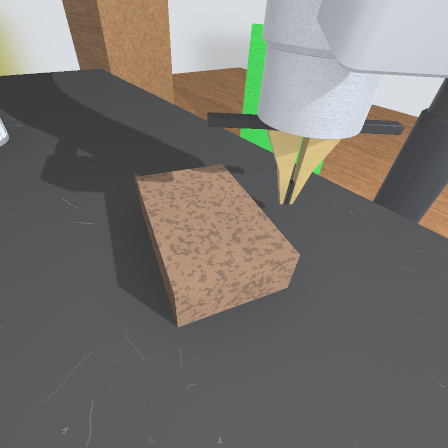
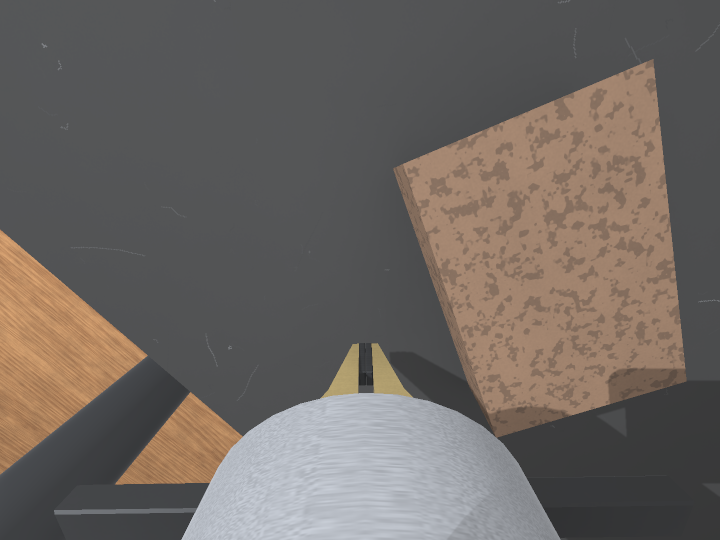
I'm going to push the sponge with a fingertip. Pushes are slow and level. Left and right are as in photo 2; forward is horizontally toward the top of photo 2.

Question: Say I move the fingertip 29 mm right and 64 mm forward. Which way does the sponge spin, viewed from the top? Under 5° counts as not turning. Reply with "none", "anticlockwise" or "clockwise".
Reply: clockwise

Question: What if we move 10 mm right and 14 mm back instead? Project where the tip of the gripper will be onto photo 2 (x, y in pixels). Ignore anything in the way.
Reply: (389, 378)
